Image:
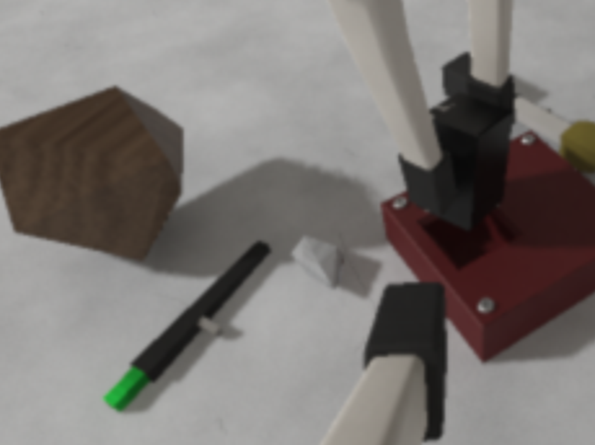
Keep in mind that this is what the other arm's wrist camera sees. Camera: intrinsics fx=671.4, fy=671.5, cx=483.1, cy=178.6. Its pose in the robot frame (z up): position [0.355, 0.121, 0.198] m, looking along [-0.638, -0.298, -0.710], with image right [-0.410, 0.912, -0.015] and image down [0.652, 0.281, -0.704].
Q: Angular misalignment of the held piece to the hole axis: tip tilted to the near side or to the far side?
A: Near side
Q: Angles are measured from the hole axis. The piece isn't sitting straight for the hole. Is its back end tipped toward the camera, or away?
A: Away
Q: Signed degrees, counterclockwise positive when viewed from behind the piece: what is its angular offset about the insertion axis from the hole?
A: +23
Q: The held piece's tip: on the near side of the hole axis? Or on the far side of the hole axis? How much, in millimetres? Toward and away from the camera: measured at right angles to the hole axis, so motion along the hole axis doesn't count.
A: Far side, 4.3 mm
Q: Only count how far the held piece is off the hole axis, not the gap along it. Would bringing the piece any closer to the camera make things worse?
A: No
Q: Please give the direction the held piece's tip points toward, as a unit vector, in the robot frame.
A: [0.24, 0.00, -0.97]
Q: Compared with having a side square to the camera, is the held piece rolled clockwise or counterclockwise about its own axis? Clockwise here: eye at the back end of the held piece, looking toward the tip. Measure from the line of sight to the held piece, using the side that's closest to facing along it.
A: Clockwise
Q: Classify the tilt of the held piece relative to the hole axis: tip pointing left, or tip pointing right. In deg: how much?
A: Left, 6 degrees
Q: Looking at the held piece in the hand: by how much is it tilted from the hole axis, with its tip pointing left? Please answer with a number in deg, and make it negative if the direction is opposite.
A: 6
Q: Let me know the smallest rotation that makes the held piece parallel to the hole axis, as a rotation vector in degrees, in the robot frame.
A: [0, 14, 0]
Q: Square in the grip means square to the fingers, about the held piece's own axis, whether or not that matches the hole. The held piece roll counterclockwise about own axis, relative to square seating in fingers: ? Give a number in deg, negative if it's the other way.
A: 1
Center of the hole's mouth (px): [469, 227]
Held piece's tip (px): [460, 205]
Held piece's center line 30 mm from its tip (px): [466, 128]
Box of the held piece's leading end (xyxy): [419, 182, 500, 230]
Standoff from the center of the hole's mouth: 6.8 mm
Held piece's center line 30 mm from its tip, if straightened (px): [456, 140]
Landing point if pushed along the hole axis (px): [461, 218]
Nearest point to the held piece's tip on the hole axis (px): [469, 214]
